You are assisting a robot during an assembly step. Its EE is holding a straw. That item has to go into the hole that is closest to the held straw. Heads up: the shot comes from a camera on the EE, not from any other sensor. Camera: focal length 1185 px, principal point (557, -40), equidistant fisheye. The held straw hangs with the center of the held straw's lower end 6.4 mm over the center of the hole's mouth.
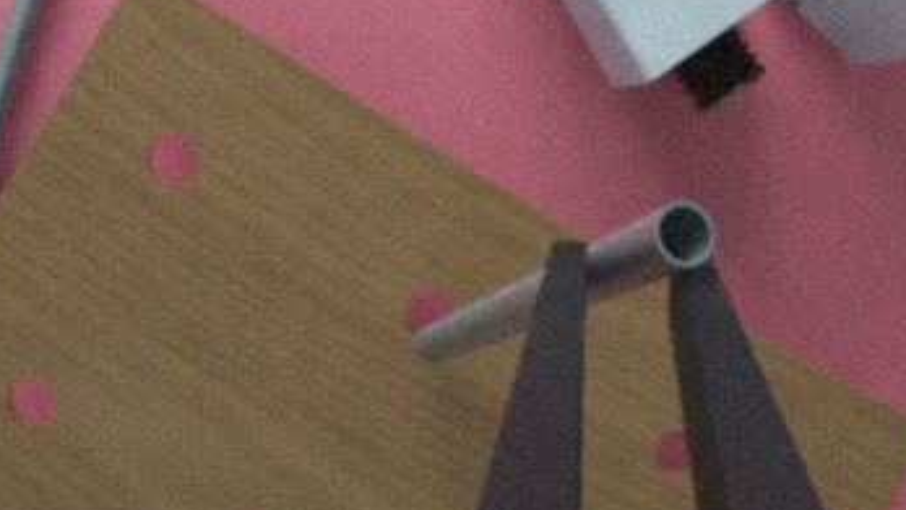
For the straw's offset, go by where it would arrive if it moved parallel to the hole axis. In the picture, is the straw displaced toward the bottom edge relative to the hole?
Yes

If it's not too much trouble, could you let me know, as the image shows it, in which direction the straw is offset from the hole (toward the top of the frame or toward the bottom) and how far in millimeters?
Toward the bottom of the frame, 3.7 mm

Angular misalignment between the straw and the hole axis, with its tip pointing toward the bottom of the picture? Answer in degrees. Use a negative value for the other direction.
17.1

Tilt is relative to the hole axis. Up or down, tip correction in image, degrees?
Up 17.1°

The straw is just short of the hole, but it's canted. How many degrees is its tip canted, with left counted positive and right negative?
+13.3°

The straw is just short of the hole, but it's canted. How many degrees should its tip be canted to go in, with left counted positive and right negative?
-13.3°

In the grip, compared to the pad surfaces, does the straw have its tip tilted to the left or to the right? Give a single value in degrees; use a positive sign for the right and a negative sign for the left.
-21.8
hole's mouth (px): (430, 316)
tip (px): (432, 345)
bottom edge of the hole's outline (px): (430, 341)
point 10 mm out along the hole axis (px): (433, 326)
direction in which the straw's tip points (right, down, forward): [-0.37, 0.41, 0.83]
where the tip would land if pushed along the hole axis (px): (431, 338)
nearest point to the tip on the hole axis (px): (432, 322)
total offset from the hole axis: 3.7 mm
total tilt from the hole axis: 21.9°
